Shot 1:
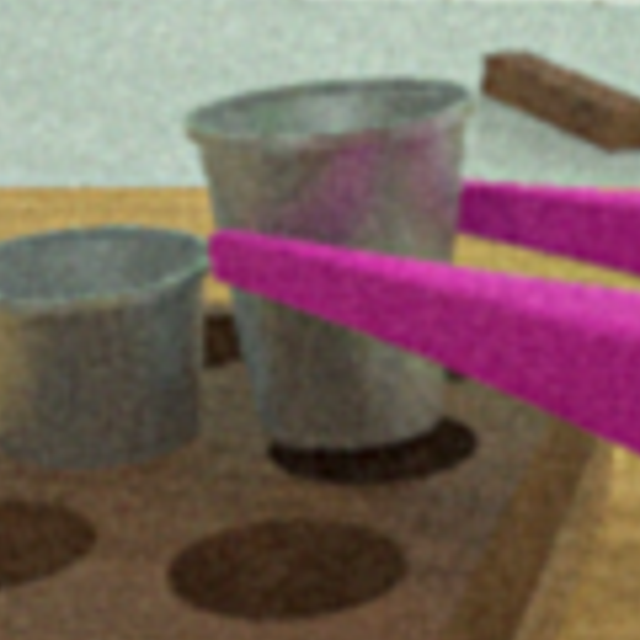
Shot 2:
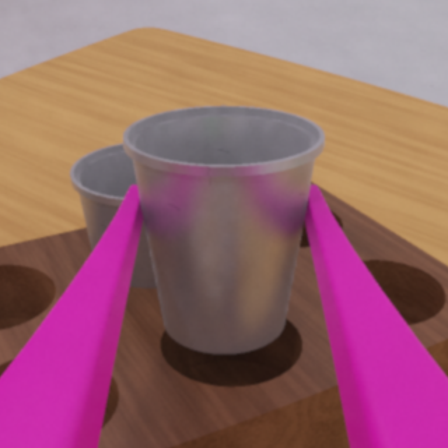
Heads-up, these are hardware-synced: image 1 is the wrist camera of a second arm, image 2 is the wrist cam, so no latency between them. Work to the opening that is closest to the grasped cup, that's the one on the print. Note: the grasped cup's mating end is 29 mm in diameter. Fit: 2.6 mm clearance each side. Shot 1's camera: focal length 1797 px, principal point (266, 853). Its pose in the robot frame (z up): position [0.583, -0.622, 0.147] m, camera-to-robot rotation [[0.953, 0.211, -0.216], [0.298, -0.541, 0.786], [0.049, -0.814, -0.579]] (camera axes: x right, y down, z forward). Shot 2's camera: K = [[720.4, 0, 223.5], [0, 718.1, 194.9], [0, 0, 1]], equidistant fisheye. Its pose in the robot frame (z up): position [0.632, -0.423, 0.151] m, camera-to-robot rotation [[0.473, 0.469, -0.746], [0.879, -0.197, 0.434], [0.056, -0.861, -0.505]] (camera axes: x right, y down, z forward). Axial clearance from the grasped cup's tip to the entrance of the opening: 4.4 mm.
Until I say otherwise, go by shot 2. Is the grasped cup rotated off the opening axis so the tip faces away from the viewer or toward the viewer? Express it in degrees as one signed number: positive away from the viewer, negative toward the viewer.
-2

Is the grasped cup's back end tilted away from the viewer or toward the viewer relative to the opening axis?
Away

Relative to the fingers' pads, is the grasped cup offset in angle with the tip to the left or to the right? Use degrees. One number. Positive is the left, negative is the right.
0

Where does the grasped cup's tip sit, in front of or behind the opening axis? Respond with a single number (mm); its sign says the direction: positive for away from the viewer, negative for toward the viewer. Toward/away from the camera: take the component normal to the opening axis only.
3

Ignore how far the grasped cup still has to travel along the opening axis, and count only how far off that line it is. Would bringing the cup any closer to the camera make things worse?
No
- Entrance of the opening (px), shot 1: (372, 444)
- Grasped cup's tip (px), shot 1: (349, 417)
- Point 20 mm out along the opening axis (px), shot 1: (368, 320)
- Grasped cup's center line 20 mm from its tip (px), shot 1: (341, 290)
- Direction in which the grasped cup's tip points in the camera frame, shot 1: [0.09, 0.84, 0.53]
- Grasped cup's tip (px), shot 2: (224, 319)
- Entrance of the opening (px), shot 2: (231, 341)
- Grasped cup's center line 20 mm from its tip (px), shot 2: (224, 245)
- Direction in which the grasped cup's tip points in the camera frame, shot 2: [0.00, 0.92, 0.38]
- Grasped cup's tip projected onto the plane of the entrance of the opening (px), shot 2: (224, 334)
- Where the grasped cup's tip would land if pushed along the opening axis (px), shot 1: (350, 443)
